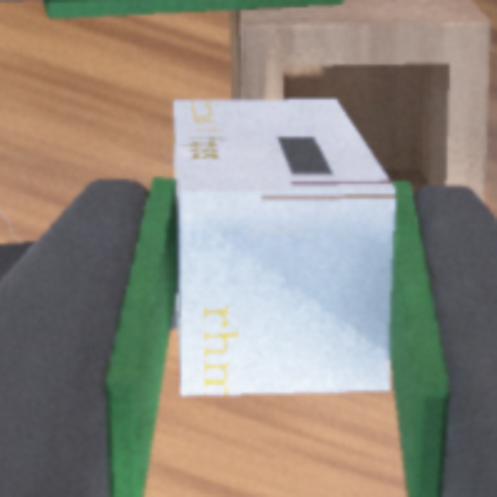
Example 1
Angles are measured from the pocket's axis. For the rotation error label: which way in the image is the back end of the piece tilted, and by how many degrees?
Right, 3°

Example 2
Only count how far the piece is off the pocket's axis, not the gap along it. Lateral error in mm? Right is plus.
-14.8 mm

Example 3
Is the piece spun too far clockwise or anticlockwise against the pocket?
clockwise

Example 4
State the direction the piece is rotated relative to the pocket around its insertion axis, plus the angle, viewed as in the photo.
clockwise, 2°

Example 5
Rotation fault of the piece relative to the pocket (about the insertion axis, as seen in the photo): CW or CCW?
CW

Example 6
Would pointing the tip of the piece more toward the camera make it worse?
No
